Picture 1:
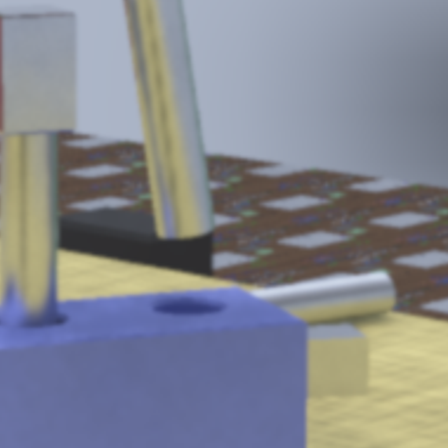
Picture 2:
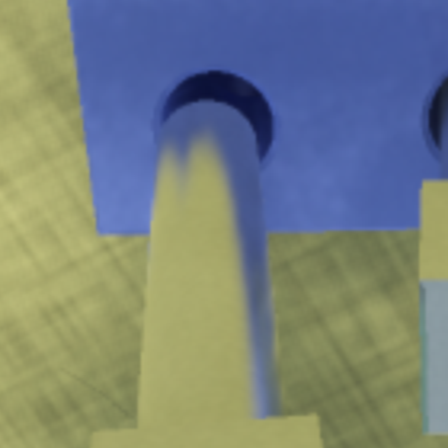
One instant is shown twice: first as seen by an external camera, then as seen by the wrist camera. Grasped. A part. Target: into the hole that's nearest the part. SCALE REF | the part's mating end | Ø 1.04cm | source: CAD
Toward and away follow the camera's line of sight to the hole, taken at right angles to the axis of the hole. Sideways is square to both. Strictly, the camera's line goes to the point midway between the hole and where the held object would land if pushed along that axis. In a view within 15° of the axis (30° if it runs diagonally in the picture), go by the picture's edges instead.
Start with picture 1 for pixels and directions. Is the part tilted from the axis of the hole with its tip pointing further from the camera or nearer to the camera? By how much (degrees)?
further, 3 deg
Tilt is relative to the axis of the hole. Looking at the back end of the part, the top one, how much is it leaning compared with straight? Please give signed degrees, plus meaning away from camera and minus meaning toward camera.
-3°
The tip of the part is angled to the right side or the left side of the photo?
It is angled to the right side.
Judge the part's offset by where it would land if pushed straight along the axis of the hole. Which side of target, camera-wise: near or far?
Near.
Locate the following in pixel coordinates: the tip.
(186, 230)
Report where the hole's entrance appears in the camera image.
(187, 306)
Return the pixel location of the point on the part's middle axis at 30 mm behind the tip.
(162, 68)
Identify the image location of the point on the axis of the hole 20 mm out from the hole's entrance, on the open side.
(187, 197)
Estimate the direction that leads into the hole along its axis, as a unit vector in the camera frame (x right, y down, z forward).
[0.00, 0.99, 0.10]
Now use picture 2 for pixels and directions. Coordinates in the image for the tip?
(206, 149)
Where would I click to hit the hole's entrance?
(216, 128)
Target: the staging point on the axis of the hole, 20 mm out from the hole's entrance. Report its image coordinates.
(188, 195)
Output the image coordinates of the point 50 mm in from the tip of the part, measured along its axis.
(211, 388)
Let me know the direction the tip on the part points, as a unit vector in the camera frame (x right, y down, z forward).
[-0.01, -0.44, 0.90]
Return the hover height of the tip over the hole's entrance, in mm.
14.6 mm
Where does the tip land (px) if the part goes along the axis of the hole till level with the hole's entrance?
(225, 103)
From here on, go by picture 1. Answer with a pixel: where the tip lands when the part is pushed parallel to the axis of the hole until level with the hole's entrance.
(186, 309)
